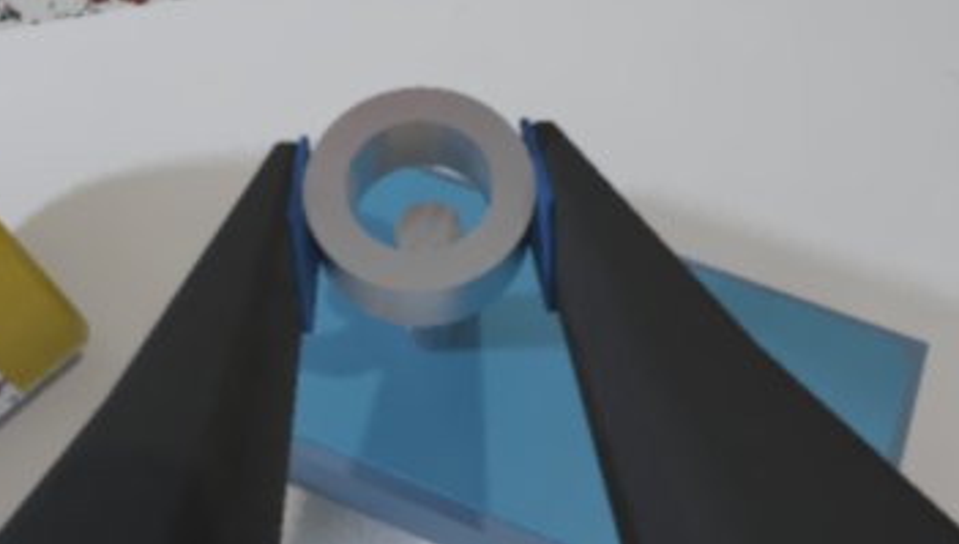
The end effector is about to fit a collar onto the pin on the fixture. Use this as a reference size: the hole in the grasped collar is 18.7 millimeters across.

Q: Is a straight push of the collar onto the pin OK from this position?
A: Yes. It's lined up and straight, so push it straight on.
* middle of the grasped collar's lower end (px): [422, 226]
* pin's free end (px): [429, 231]
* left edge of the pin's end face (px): [394, 234]
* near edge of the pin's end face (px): [431, 262]
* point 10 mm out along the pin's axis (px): [426, 197]
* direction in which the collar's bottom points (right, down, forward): [0.01, 0.45, 0.89]
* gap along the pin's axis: 2 mm
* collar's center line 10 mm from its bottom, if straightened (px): [419, 191]
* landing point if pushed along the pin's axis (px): [423, 232]
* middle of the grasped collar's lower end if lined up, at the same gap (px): [428, 225]
